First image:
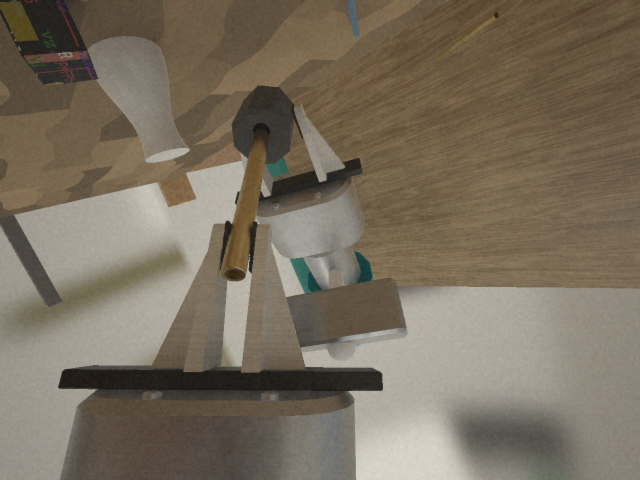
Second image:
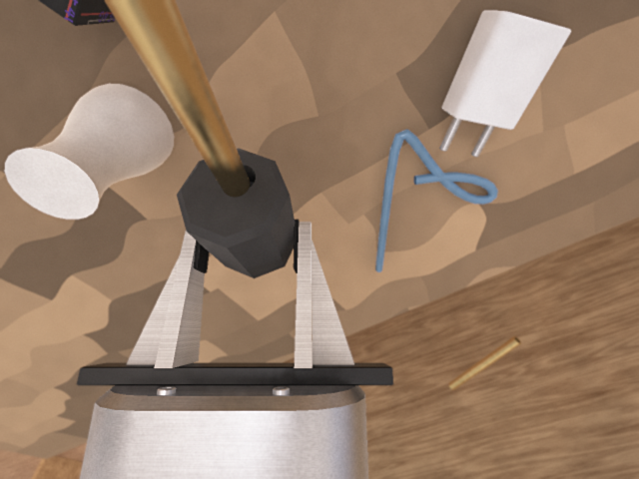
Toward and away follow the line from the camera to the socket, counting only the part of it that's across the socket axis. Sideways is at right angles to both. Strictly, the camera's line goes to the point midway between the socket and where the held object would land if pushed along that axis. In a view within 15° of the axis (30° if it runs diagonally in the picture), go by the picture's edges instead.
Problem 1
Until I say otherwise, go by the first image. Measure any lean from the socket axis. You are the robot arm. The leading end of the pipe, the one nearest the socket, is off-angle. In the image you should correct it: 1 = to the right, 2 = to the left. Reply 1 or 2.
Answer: 1
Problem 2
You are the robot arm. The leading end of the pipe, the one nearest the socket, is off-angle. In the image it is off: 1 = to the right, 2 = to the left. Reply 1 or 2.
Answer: 2
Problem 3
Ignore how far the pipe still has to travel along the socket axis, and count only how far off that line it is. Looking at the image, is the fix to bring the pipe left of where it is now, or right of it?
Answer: The fix is to bring it left.
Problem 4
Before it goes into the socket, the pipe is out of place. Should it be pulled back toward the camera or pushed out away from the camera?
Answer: Pulled back
